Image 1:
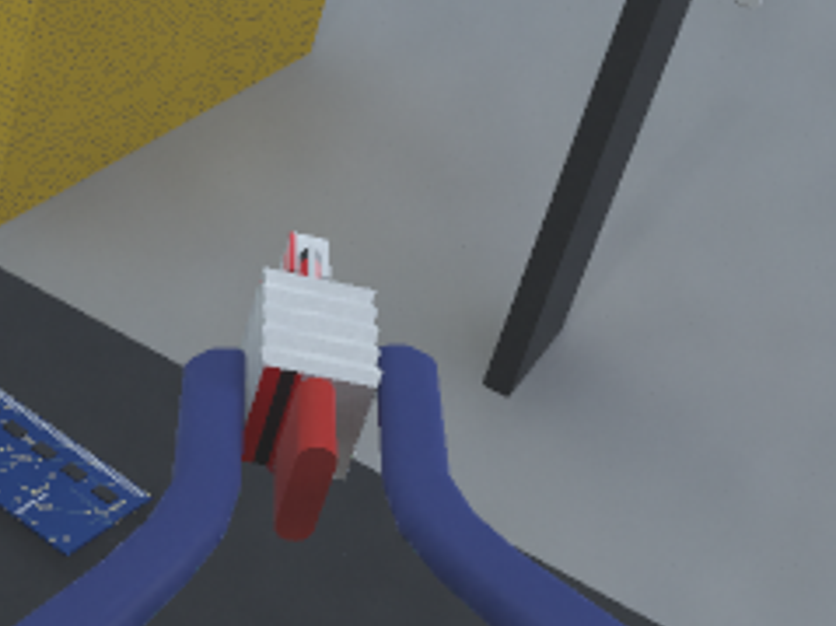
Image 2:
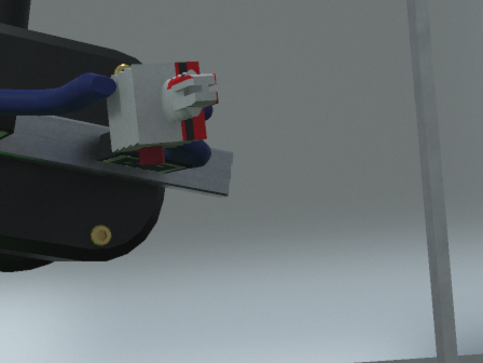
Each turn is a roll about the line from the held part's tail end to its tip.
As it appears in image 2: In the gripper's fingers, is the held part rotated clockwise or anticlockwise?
anticlockwise

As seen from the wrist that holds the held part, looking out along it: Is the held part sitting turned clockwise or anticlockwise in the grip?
clockwise

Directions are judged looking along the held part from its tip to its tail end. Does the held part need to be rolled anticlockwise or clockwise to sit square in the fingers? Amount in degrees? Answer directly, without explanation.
clockwise, 15°

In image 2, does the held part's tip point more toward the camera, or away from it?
toward

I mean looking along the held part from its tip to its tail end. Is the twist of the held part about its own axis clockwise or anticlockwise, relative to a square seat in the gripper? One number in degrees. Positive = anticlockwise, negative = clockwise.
15
